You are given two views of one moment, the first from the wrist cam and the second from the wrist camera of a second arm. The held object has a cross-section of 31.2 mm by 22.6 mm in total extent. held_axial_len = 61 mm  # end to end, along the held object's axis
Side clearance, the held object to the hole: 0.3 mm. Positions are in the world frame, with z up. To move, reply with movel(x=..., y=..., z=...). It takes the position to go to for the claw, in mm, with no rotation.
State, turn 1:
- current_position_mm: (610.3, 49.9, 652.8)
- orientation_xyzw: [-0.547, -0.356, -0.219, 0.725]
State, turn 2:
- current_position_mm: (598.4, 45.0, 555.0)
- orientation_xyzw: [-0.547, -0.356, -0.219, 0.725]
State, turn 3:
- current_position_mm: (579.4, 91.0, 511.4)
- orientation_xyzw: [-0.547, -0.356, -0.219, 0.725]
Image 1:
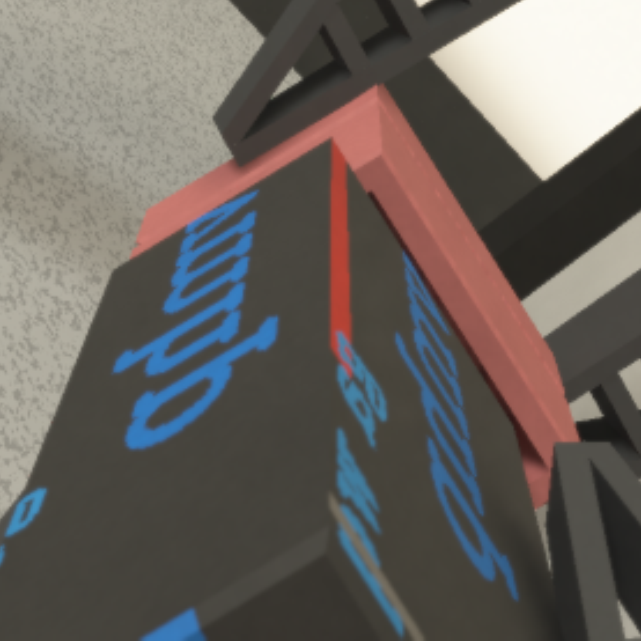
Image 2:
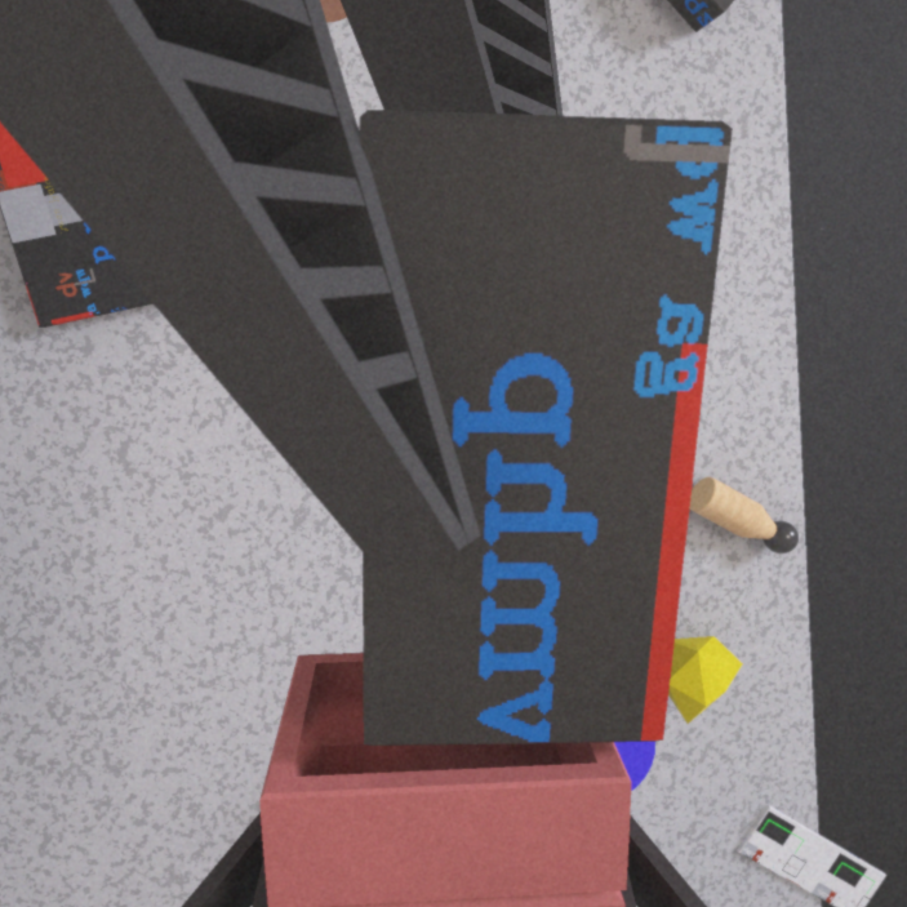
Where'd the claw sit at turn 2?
(598.4, 45.0, 555.0)
